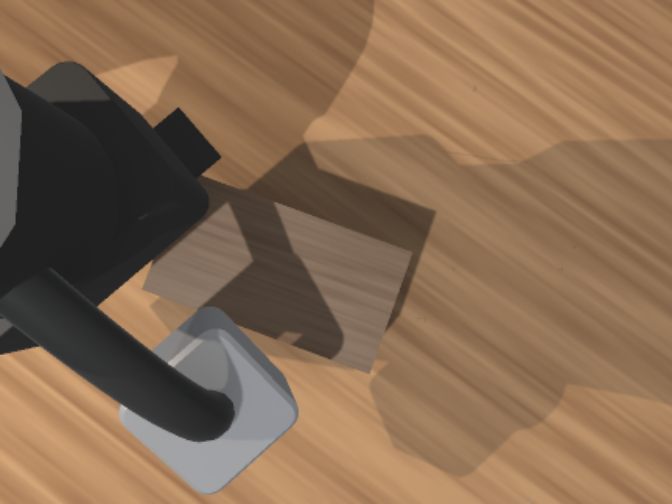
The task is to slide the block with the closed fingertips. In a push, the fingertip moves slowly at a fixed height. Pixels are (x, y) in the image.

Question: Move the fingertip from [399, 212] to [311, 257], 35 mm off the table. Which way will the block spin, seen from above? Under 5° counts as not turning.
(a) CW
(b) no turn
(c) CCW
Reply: a
